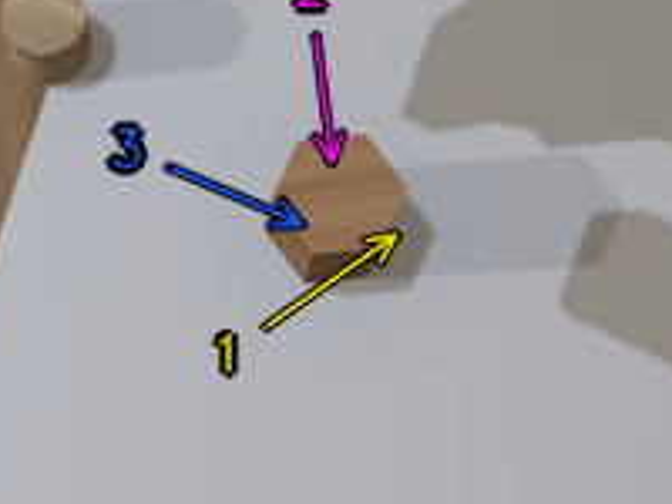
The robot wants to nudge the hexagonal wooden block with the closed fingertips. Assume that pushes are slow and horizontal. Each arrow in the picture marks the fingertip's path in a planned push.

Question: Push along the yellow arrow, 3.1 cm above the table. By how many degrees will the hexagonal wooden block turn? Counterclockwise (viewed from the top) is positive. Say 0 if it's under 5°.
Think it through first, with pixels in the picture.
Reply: The push goes from (265, 327) to (394, 236).
In the picture, it goes mostly right.
The center of mass is at (334, 210). Projected to the push's height, it's at (338, 197).
The push's line passes below the center of mass.
Pushing right, below the center of mass, turns it counterclockwise.
Answer: 51
